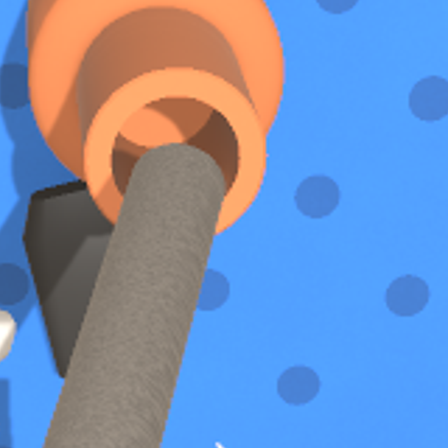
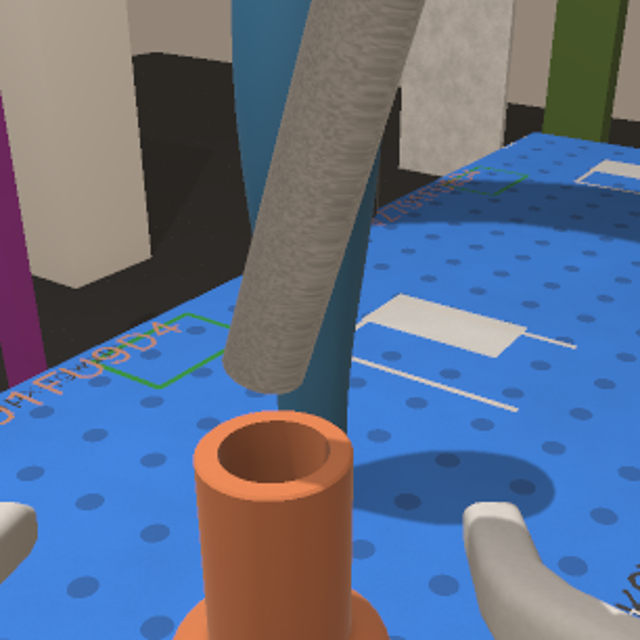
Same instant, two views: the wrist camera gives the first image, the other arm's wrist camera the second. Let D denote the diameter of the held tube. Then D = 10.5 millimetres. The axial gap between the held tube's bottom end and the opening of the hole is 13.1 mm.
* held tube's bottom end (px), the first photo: (177, 185)
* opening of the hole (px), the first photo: (175, 159)
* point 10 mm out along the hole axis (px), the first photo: (181, 186)
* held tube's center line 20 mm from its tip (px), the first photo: (149, 284)
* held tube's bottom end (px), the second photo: (263, 366)
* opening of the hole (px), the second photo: (274, 450)
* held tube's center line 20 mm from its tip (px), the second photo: (302, 230)
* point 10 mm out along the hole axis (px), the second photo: (272, 385)
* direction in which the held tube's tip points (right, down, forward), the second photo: [-0.29, 0.77, 0.56]
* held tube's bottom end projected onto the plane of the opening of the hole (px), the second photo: (267, 454)
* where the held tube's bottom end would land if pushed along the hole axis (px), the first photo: (169, 150)
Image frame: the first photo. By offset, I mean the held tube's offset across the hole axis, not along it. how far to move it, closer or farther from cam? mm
farther, 1 mm
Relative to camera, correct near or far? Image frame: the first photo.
Far
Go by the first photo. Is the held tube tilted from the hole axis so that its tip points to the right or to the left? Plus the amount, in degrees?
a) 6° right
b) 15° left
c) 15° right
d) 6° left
c
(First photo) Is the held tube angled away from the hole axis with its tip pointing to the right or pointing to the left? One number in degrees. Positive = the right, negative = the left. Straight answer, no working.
15
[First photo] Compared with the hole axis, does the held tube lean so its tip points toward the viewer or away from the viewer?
toward
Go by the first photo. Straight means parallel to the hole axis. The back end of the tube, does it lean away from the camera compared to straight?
Yes
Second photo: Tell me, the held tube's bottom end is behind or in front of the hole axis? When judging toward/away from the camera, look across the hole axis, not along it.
in front
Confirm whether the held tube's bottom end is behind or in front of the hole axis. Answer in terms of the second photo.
in front
